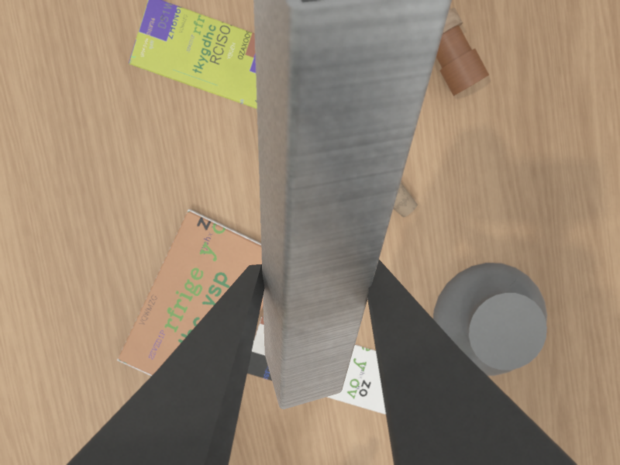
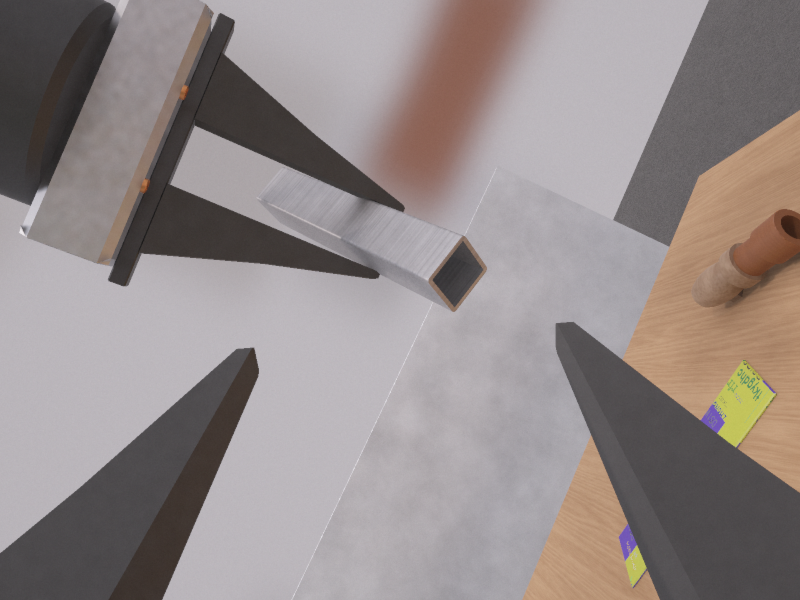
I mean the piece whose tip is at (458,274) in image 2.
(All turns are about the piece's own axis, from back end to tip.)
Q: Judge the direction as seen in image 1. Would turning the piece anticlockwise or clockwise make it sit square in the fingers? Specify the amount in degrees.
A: 16 degrees clockwise
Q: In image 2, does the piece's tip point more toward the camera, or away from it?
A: Toward
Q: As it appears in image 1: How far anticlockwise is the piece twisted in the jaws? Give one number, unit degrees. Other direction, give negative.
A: 16
